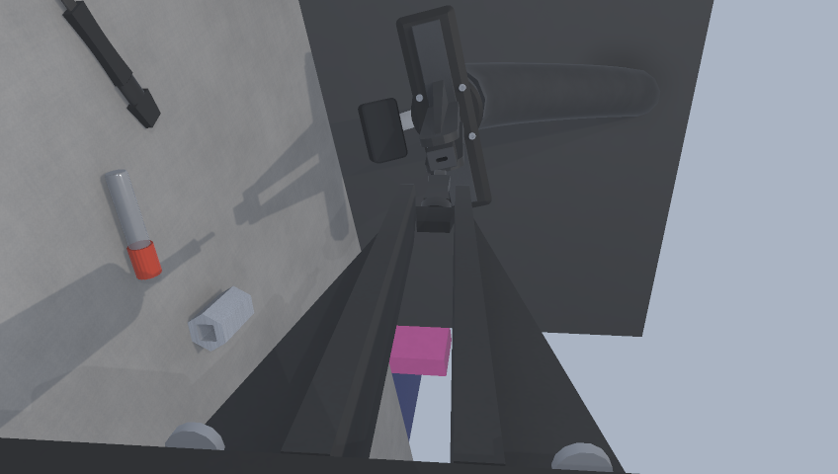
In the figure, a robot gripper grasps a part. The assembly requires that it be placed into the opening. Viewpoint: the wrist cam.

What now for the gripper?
Twist the part 14 degrees counterclockwise, as seen from its rear end. Then slide it straight in.
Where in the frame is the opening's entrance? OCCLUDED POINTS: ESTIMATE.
(441, 159)
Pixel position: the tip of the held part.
(440, 171)
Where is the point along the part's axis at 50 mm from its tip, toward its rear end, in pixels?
(435, 206)
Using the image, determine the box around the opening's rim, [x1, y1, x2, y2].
[435, 156, 447, 162]
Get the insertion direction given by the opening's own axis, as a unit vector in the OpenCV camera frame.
[0.07, -0.35, 0.94]
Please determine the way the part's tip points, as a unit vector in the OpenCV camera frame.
[0.07, -0.35, 0.94]
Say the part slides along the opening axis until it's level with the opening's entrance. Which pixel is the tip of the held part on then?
(441, 159)
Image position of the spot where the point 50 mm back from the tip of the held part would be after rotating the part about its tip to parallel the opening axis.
(435, 206)
